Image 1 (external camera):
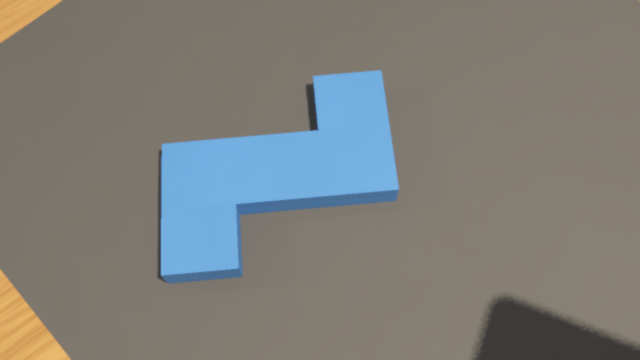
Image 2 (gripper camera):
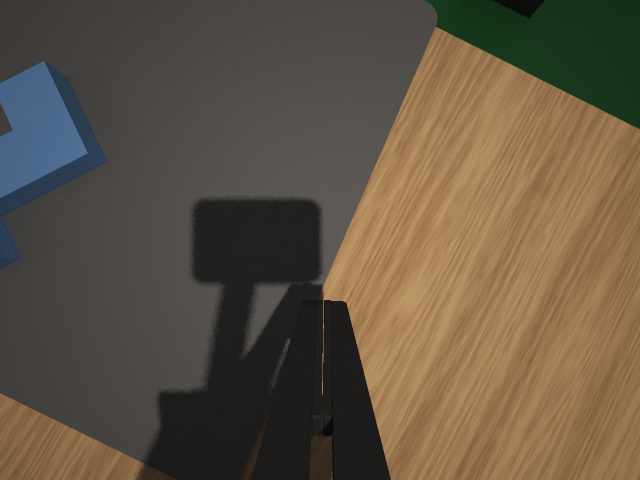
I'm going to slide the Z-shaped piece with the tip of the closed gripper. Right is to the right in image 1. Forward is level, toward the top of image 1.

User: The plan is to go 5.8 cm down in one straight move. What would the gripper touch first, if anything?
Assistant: The table
